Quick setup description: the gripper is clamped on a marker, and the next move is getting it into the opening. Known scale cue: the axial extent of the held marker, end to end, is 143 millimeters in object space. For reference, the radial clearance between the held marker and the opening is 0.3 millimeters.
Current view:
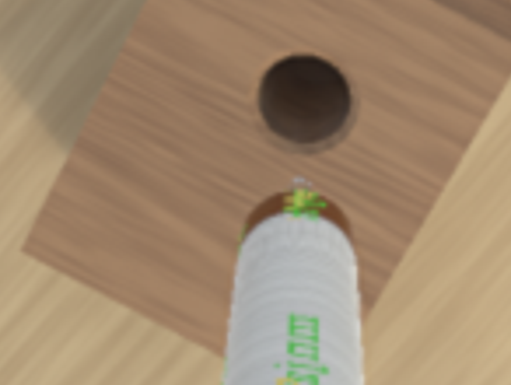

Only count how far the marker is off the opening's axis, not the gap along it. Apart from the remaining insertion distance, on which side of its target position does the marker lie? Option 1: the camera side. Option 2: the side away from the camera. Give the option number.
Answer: 2
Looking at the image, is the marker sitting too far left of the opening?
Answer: No
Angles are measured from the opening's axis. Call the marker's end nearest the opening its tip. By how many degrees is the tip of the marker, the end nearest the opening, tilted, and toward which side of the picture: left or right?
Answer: 5° to the left
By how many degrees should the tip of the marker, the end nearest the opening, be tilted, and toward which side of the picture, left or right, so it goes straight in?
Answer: 5° to the right
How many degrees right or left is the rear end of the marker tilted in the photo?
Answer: 5° right.
